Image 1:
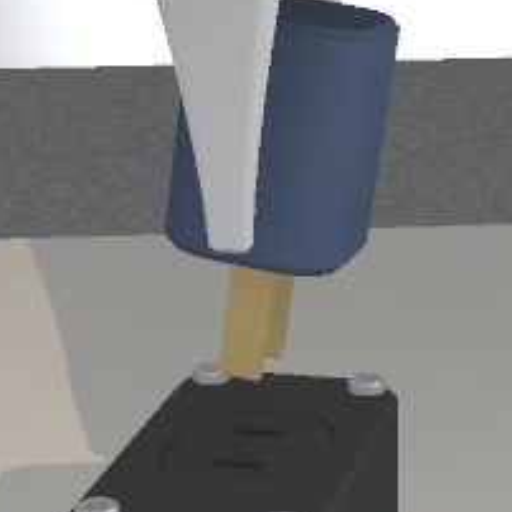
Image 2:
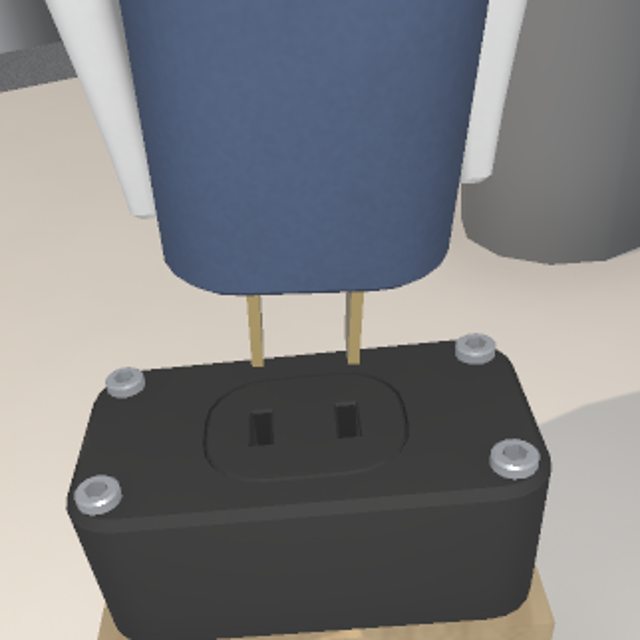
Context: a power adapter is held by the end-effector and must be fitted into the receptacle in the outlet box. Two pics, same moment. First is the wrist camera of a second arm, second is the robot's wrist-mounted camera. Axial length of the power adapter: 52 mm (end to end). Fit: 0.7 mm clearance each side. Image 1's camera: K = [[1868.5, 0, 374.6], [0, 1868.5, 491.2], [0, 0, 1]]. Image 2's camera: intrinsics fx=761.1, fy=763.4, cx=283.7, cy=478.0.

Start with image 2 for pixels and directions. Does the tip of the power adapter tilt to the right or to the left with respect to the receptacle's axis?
Left

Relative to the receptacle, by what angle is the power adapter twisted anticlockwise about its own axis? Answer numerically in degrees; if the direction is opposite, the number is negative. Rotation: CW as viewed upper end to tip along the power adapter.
0

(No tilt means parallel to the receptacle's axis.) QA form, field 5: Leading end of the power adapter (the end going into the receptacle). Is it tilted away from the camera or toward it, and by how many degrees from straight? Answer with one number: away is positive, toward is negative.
8°

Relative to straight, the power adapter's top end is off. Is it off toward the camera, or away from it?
toward

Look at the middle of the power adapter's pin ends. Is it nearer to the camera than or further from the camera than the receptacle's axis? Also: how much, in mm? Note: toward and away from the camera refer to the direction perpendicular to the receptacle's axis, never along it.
0.5 mm nearer
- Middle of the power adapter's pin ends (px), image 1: (250, 365)
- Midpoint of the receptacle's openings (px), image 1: (248, 447)
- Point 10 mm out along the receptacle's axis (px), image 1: (246, 384)
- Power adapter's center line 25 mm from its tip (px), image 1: (273, 200)
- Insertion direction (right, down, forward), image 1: [0.00, 0.91, 0.41]
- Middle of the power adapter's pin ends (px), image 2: (304, 351)
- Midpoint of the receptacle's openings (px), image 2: (304, 423)
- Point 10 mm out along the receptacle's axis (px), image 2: (298, 366)
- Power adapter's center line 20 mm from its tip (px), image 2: (303, 219)
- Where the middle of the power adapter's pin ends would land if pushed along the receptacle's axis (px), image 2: (312, 424)
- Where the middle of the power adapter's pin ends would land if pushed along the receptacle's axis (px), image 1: (253, 444)
